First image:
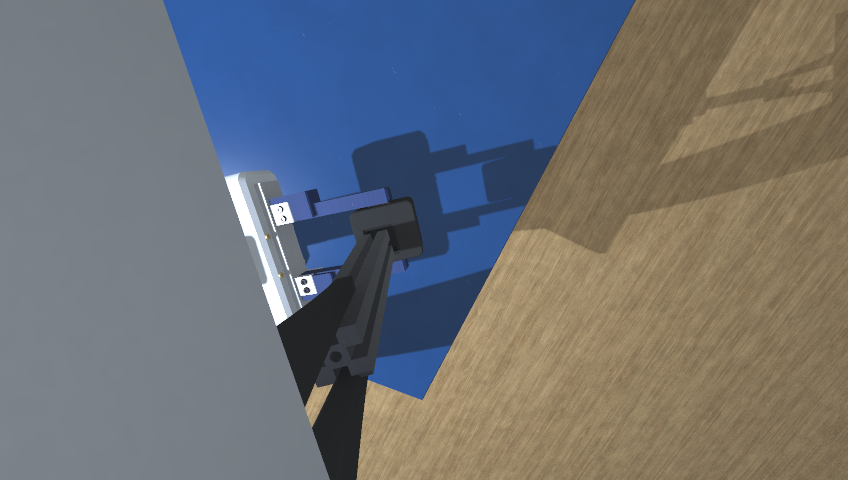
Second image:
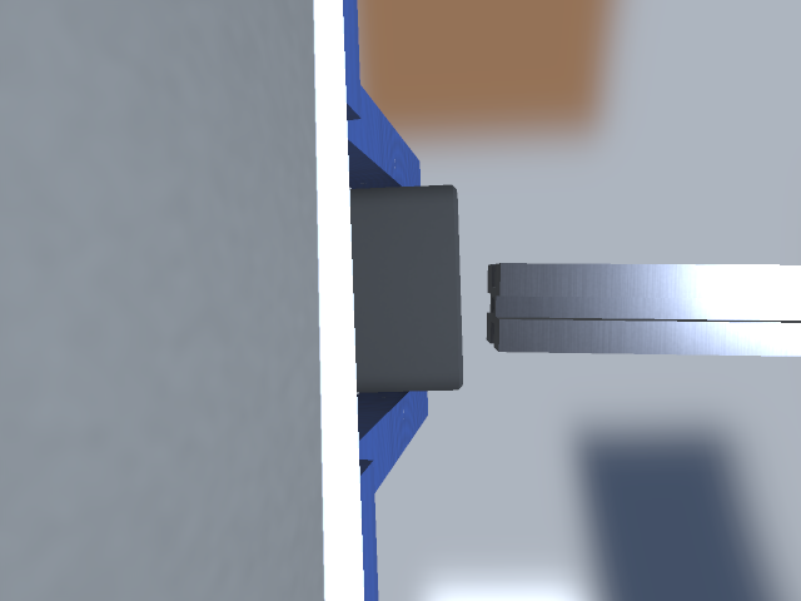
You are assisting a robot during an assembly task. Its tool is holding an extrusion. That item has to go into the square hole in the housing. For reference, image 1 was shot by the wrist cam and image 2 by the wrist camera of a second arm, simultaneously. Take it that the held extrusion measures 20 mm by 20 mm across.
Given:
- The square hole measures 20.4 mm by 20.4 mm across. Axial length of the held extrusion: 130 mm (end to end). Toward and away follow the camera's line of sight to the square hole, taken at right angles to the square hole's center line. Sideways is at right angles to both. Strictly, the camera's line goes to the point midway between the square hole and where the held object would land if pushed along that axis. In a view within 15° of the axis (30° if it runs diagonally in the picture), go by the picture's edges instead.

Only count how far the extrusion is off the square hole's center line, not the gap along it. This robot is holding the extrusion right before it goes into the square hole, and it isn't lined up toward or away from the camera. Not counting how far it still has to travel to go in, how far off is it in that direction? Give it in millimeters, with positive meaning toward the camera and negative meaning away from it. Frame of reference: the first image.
-1.3 mm
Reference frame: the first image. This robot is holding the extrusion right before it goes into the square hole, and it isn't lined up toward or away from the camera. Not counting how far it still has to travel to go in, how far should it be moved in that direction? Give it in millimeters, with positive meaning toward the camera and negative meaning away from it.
+1.3 mm
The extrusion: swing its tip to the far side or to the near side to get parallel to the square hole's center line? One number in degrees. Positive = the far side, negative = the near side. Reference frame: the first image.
2
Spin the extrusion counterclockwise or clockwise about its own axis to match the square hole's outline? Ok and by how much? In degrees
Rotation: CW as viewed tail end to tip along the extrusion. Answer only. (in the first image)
2° clockwise
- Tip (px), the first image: (377, 245)
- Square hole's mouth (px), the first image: (381, 241)
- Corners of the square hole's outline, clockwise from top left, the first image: (365, 232), (391, 226), (397, 251), (372, 257)
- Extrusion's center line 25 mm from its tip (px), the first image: (373, 256)
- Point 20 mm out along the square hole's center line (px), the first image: (378, 248)
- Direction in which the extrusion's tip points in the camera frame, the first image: [-0.04, -0.27, 0.96]
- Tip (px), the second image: (492, 304)
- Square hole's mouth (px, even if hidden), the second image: (454, 305)
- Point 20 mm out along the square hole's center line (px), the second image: (535, 303)
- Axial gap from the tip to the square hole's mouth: 9.2 mm
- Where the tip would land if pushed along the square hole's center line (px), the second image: (455, 306)
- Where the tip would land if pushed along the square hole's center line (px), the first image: (379, 242)
